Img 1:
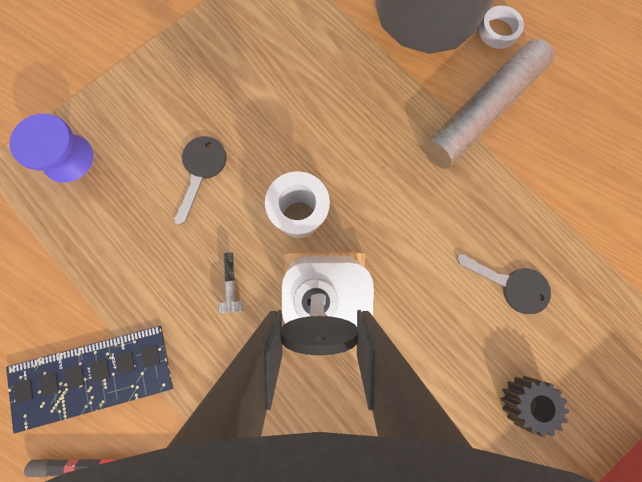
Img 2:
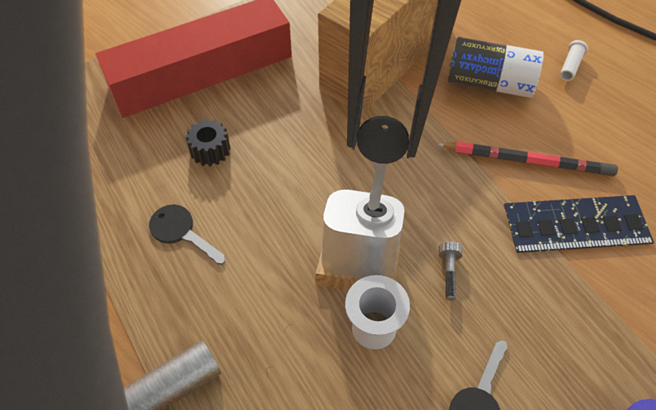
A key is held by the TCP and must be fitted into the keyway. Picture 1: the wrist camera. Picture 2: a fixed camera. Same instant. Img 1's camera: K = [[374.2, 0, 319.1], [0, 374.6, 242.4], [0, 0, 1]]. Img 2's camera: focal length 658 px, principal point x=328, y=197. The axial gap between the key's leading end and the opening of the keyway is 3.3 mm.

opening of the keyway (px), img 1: x=315, y=301
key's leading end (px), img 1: x=319, y=295
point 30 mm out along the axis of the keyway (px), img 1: x=317, y=318
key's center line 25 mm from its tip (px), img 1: x=319, y=313
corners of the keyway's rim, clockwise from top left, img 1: x=307, y=298, x=324, y=298, x=324, y=304, x=307, y=305
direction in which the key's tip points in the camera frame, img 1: [0.00, -0.15, 0.99]
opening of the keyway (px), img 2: x=375, y=209
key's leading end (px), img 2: x=372, y=208
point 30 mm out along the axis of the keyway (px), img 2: x=380, y=168
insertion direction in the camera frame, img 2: [-0.04, 0.75, 0.66]
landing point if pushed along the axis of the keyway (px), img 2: x=371, y=213
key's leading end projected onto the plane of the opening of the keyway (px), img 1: x=319, y=294
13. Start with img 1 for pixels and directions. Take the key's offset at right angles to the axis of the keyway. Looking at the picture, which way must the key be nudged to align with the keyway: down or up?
Down
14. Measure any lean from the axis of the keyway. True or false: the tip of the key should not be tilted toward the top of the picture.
True
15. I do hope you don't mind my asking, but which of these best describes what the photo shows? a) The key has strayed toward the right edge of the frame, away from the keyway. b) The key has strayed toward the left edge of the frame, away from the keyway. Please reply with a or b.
a
